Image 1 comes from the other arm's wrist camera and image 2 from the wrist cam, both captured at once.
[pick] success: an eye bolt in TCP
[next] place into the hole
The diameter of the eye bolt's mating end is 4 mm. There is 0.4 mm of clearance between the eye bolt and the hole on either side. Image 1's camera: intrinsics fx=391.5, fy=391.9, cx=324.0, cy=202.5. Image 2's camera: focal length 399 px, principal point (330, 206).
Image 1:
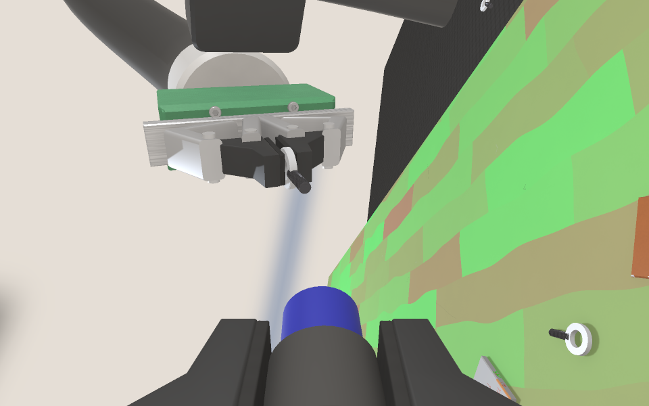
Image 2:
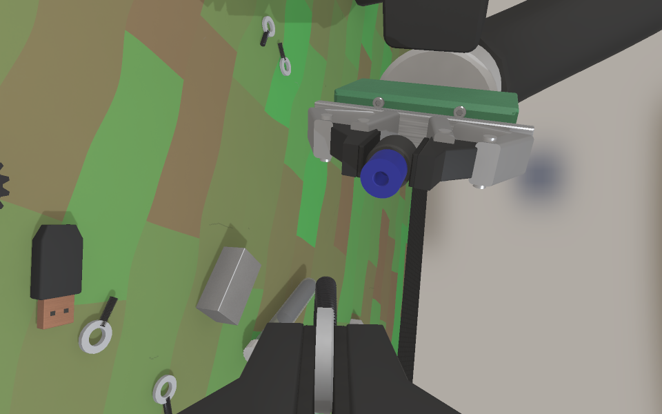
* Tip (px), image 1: (305, 188)
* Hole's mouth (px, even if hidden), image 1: (320, 317)
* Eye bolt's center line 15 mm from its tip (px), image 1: (290, 171)
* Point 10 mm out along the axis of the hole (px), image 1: (319, 282)
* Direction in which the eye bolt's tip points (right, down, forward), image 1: [0.37, 0.41, -0.83]
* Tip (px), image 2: (325, 284)
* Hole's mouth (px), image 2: (380, 178)
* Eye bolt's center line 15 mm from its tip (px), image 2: (324, 342)
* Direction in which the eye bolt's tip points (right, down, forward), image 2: [0.00, -0.43, 0.90]
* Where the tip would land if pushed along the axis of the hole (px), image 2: (390, 179)
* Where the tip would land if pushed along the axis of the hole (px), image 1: (303, 316)
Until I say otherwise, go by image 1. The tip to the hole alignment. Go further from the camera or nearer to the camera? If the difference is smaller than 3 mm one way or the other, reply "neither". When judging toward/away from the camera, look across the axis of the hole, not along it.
neither
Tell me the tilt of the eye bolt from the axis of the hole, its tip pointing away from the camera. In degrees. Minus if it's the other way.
1
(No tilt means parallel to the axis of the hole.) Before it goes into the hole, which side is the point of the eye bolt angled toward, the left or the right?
It's angled toward the right.
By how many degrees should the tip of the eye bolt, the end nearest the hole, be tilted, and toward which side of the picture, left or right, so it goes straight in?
20° to the left
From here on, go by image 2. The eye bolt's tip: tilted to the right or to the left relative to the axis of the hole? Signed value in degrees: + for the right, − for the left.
-20
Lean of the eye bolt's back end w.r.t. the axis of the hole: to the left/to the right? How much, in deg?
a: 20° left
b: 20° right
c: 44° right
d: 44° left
b
